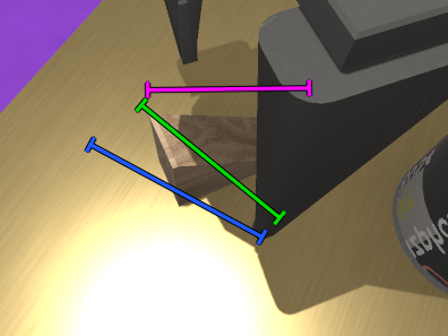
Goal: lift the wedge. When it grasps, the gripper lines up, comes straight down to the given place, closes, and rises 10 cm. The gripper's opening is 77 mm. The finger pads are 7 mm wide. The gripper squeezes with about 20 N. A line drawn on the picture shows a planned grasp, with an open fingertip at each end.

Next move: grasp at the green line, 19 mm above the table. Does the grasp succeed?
Yes.
